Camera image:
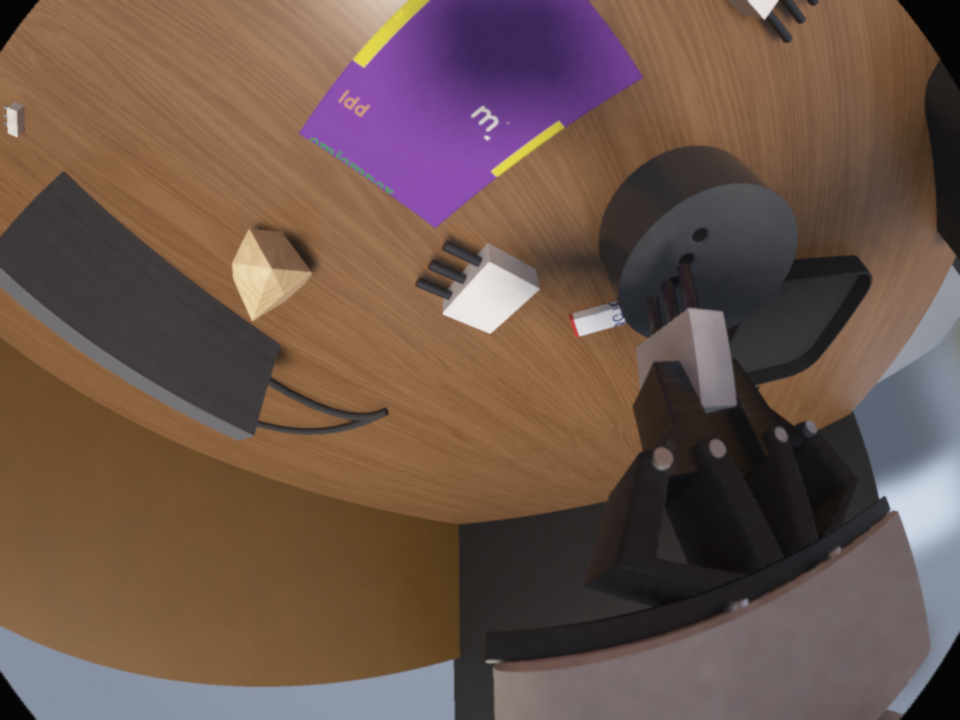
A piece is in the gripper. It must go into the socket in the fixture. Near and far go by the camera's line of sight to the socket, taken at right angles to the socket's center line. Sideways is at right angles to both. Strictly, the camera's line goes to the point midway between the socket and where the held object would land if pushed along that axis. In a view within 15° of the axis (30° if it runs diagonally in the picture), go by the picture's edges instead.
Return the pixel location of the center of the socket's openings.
(687, 261)

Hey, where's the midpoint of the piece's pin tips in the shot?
(666, 283)

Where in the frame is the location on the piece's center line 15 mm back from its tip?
(674, 325)

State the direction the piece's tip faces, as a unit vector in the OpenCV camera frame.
[0.02, -0.97, 0.25]

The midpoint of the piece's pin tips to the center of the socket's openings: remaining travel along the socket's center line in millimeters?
12 mm

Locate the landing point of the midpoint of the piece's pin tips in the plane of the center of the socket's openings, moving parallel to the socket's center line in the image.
(655, 261)

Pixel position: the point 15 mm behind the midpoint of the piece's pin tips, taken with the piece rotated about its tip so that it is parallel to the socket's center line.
(683, 317)

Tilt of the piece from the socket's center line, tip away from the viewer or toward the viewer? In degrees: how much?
12° toward

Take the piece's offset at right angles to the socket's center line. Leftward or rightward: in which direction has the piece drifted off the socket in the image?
Leftward

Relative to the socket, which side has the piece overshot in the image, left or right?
Left

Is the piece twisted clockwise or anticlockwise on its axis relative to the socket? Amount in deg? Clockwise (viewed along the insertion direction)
4° anticlockwise

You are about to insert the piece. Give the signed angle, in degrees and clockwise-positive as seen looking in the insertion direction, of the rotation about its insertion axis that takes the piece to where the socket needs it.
+4°

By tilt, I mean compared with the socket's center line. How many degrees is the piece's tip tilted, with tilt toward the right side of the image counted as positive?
15°

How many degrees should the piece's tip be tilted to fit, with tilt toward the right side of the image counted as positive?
-15°

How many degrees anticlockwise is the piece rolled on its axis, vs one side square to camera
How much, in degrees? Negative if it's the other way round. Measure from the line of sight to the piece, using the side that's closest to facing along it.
-34
